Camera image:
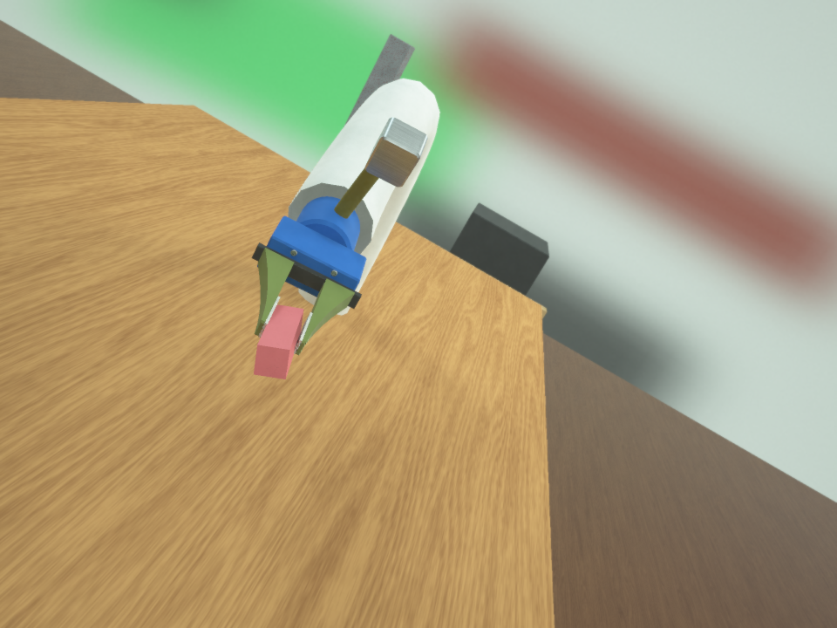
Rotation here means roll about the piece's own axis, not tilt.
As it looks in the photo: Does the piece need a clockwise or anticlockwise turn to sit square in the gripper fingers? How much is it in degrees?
18.0° clockwise

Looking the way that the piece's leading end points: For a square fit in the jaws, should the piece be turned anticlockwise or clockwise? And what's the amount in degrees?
18.0° anticlockwise

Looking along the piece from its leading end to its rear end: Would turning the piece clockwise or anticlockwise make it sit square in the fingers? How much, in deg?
18.0° clockwise

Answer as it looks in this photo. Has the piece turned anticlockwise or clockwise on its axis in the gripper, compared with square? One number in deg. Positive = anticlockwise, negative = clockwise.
18.0
